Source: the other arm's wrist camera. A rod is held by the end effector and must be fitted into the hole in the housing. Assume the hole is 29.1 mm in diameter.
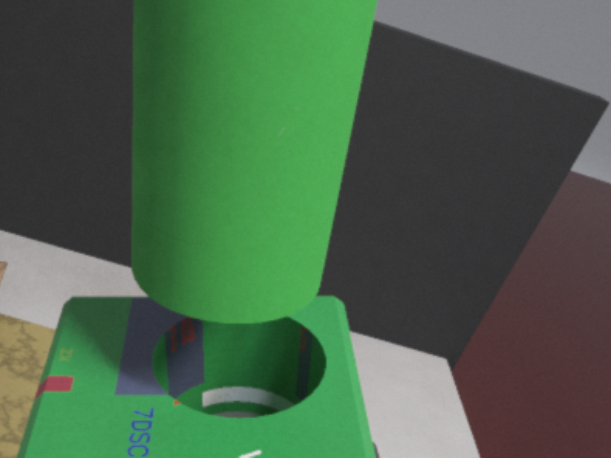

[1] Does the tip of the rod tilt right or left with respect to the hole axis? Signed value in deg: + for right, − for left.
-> -5
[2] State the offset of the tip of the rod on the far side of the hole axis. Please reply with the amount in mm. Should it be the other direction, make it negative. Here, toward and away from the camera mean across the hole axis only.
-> -0.8
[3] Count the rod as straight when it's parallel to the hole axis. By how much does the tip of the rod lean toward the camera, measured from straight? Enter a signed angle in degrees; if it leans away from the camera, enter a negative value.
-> 2°
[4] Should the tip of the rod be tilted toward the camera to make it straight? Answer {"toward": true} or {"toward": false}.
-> {"toward": false}
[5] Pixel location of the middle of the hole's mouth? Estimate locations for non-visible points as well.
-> (238,357)
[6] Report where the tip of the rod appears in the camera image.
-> (226,269)
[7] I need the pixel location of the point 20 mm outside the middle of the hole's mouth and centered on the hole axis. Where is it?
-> (240,253)
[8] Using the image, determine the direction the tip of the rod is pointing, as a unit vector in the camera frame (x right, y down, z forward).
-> [-0.08, 0.78, 0.63]
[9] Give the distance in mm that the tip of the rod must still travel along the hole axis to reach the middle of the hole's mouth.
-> 17.8 mm
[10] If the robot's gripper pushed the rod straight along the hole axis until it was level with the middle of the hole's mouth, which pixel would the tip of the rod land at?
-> (226,360)
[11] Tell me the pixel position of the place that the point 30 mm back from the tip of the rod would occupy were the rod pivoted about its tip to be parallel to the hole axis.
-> (225,60)
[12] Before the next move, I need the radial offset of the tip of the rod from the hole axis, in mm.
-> 2.2 mm
